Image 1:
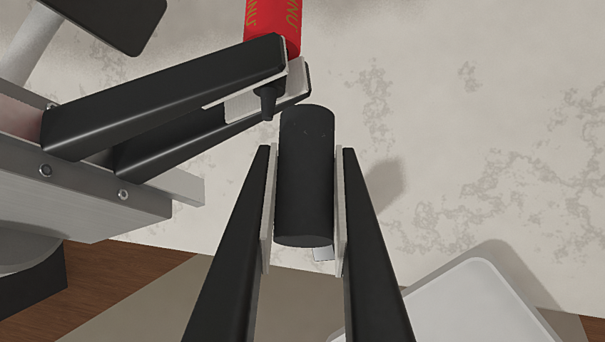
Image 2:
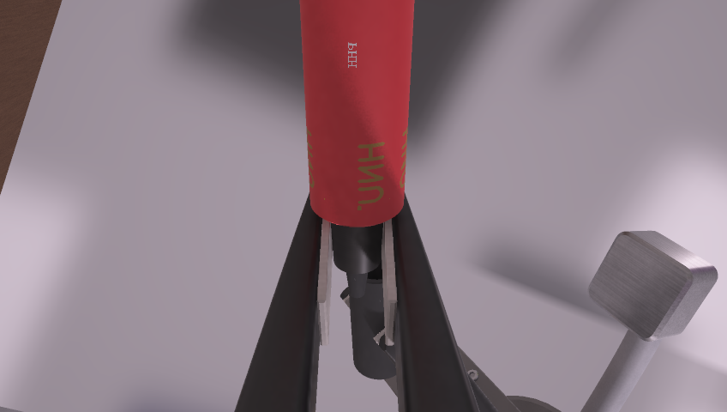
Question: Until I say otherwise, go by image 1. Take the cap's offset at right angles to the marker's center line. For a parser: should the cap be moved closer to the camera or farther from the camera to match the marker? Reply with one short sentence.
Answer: It should be moved farther from the camera.
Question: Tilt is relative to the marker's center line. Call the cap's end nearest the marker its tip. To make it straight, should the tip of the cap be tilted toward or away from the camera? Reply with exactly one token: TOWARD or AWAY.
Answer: TOWARD
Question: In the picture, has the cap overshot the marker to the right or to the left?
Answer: It has overshot to the right.
